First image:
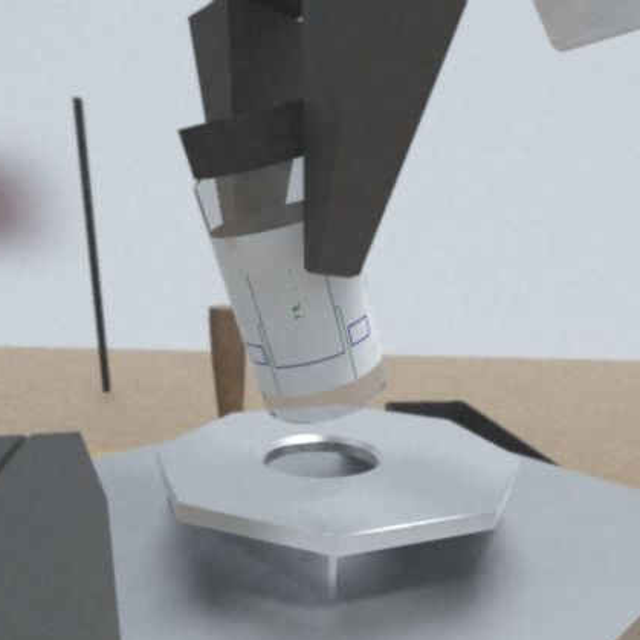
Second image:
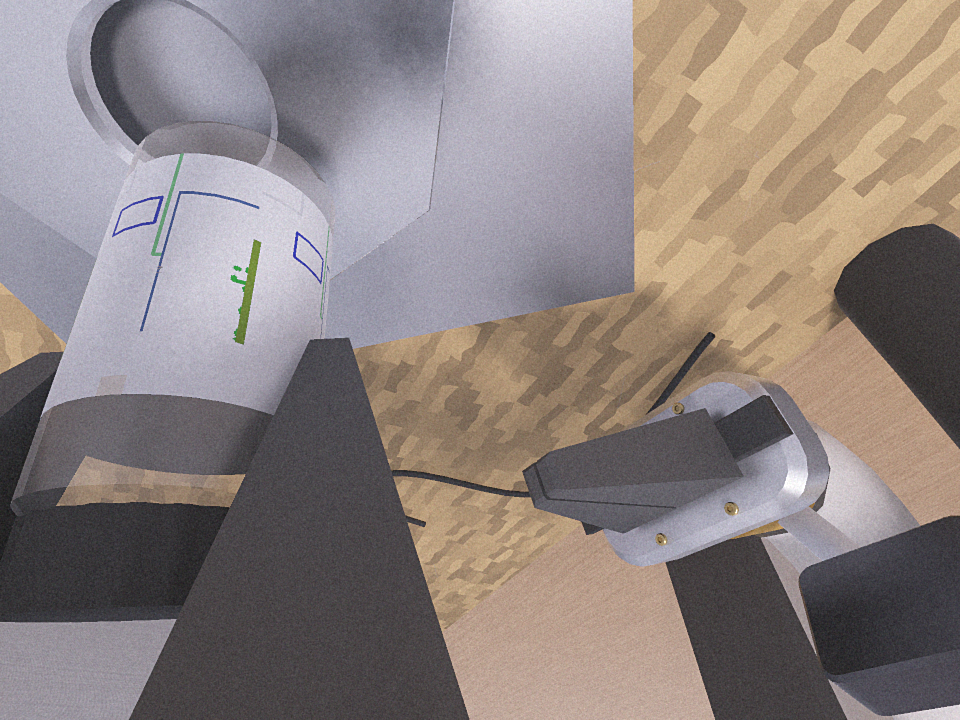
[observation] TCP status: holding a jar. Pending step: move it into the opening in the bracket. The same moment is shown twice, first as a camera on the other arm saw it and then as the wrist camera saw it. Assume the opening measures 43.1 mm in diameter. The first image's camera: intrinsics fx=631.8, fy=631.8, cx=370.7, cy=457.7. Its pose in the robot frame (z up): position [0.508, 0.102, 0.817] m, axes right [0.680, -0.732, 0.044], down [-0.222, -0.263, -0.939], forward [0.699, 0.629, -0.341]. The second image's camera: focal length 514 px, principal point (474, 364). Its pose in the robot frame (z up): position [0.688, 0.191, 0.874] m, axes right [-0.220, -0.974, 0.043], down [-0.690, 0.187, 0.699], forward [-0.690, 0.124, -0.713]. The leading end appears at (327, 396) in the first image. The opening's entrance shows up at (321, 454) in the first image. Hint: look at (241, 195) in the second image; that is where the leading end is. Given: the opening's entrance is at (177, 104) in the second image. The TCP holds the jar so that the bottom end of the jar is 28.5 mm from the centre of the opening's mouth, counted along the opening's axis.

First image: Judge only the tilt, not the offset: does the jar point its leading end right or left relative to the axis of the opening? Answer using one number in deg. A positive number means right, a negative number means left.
+15
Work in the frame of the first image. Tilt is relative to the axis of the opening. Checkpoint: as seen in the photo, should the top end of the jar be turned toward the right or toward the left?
right
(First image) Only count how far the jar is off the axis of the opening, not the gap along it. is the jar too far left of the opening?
no
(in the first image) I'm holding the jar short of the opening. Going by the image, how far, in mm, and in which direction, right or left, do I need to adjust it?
1.8 mm, left
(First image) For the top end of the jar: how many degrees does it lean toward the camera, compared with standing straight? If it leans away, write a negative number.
+10°
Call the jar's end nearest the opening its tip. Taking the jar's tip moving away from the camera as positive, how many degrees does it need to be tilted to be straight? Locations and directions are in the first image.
-10°
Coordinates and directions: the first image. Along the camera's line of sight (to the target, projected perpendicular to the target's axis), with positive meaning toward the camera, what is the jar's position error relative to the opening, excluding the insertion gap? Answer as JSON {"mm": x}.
{"mm": 22.5}
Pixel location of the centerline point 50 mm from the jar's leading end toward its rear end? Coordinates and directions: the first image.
(285, 241)
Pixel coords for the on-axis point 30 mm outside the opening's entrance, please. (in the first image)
(322, 376)
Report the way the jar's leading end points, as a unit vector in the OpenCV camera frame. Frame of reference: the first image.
[0.21, 0.84, 0.51]
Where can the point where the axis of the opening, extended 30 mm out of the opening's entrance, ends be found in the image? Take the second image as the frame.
(123, 154)
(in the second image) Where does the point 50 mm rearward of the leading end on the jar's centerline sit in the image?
(198, 403)
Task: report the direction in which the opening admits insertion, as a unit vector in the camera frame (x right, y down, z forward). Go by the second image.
[-0.04, -0.70, 0.71]
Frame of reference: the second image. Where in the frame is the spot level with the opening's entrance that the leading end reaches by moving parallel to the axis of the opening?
(272, 144)
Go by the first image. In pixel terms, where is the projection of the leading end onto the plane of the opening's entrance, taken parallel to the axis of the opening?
(325, 476)
